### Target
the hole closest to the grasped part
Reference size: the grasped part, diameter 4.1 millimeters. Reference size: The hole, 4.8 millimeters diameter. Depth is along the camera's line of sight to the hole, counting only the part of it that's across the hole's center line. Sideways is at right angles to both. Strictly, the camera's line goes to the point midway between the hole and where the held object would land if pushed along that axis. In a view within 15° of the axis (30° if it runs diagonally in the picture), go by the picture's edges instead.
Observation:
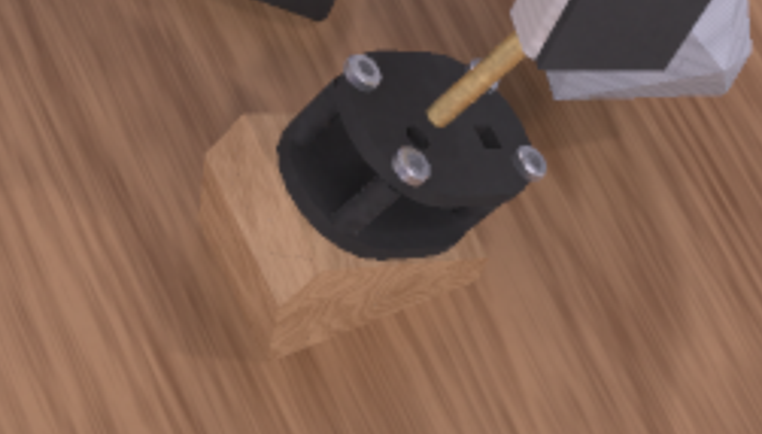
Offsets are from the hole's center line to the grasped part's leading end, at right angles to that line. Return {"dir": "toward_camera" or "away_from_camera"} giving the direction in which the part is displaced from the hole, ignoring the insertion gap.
{"dir": "toward_camera"}

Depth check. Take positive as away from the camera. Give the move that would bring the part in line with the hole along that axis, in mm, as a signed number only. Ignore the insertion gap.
+2

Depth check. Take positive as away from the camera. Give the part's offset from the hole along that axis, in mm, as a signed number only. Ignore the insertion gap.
-2
